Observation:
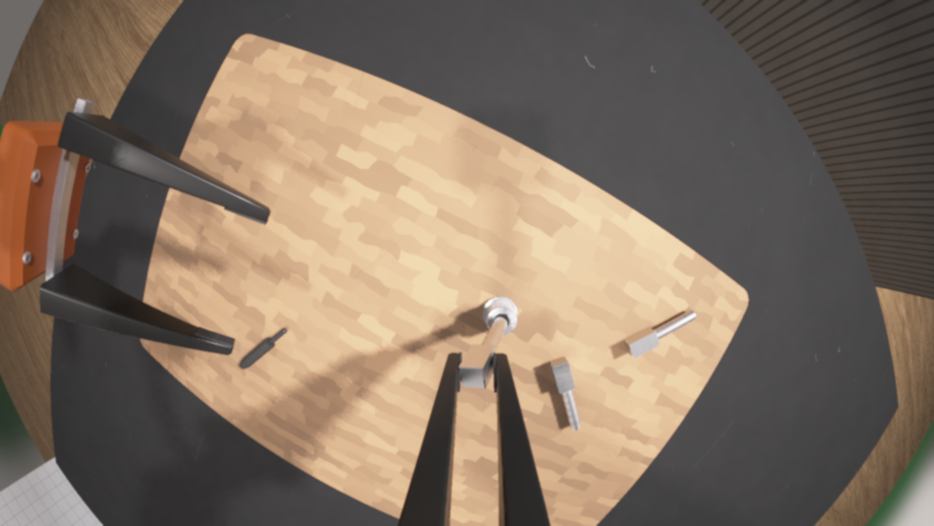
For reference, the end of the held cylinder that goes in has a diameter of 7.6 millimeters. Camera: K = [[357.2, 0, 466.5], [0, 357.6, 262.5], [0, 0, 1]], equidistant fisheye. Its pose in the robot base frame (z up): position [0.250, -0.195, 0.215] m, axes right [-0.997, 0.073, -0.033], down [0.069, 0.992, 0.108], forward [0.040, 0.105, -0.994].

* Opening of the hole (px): [501, 321]
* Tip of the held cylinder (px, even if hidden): [500, 323]
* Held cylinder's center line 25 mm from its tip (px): [489, 345]
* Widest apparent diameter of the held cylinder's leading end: 11 px
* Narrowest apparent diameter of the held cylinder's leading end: 10 px
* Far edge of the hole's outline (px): [503, 328]
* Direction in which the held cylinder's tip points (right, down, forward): [0.31, -0.29, 0.91]
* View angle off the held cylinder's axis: 30°
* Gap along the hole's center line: 3 mm
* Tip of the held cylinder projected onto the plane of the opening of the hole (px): [500, 321]
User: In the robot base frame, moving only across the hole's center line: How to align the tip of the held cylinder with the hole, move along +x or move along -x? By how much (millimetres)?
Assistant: 1 mm -x
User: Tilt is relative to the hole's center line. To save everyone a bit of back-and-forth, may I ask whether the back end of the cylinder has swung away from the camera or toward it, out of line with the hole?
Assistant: Away
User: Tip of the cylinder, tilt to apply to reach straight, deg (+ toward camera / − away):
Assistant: -8°
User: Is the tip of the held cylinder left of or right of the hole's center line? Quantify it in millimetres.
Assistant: 1 mm left
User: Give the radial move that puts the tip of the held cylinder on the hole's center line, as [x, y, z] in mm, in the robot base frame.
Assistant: [-0.7, 0.0, 0.0]
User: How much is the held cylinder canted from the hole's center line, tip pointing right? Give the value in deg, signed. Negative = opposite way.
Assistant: 18
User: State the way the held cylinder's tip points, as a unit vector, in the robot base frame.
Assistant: [-0.29, -0.17, -0.94]
